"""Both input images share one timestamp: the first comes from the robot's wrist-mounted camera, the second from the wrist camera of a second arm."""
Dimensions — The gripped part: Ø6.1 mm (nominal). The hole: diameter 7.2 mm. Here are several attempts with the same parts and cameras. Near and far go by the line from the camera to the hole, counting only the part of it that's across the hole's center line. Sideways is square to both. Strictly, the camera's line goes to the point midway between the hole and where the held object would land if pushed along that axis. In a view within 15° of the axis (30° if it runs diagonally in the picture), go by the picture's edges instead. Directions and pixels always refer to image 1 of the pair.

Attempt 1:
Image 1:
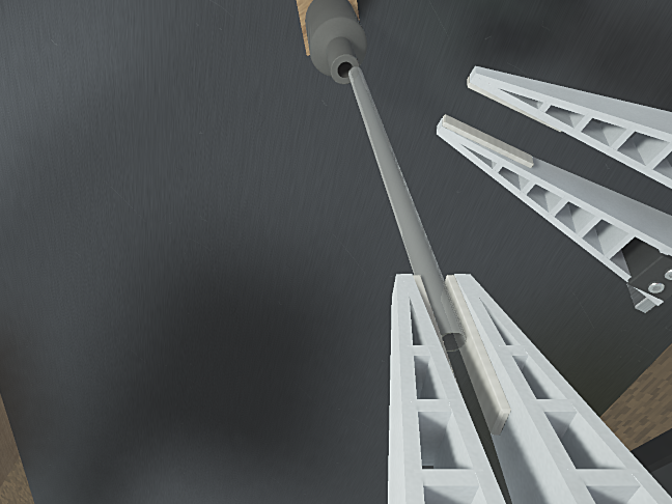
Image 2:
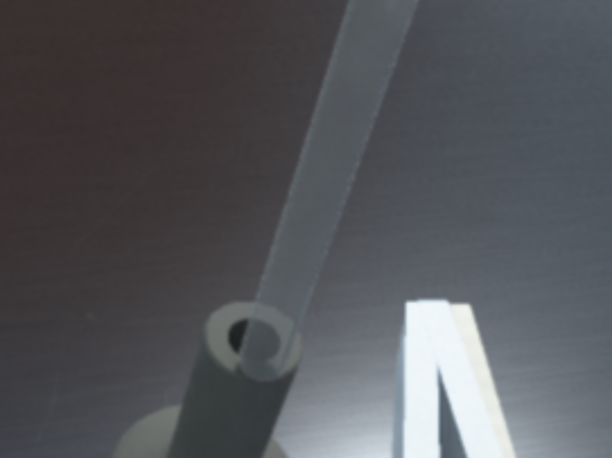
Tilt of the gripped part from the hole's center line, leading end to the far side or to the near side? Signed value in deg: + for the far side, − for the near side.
-1
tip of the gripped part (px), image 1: (355, 73)
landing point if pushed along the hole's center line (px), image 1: (354, 72)
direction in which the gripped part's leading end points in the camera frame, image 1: [0.00, -0.63, 0.78]

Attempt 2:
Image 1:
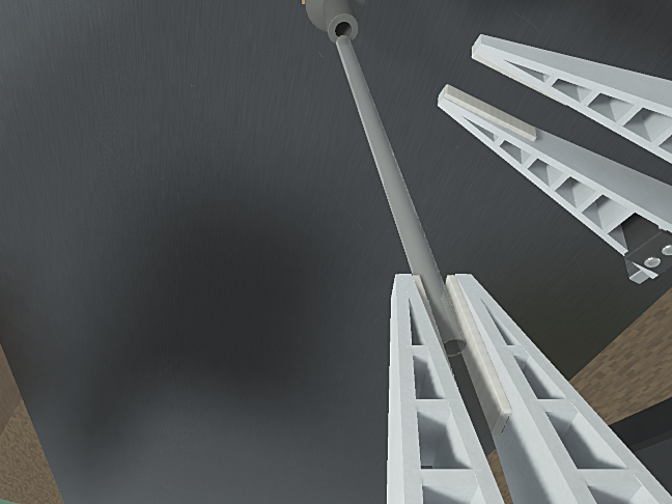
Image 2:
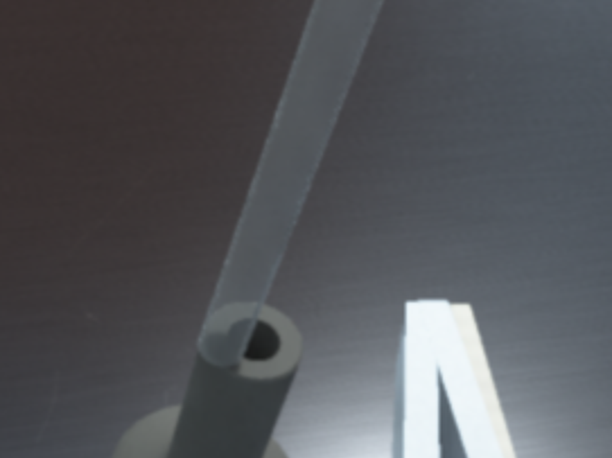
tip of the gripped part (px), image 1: (343, 42)
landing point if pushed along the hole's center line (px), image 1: (343, 41)
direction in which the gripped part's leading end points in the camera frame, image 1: [-0.04, -0.70, 0.72]

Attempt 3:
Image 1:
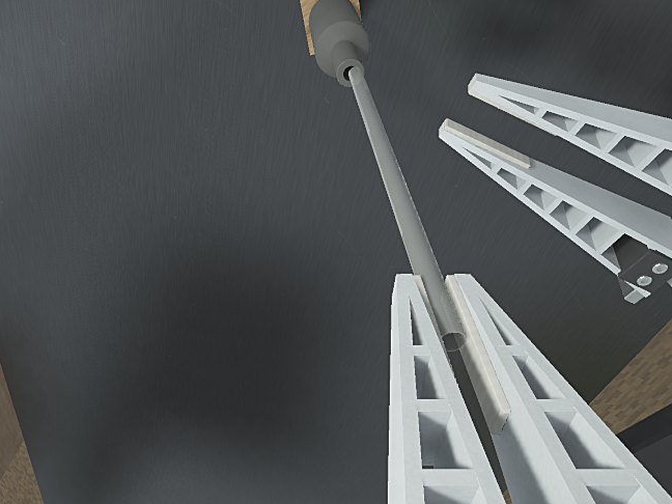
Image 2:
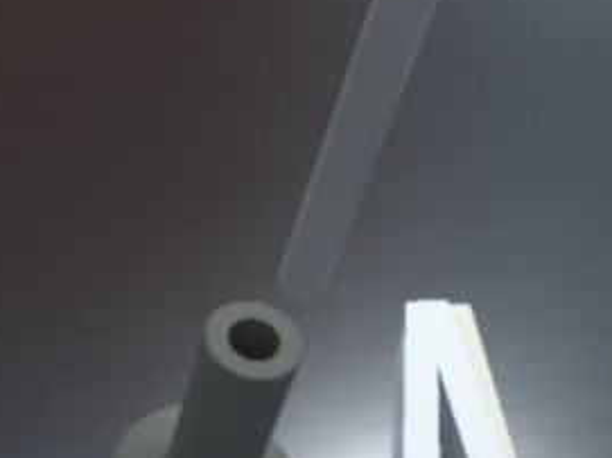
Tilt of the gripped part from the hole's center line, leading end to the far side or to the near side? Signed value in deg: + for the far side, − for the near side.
0
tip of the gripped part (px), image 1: (355, 73)
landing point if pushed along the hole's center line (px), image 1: (352, 65)
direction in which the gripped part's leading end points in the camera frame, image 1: [0.00, -0.63, 0.78]
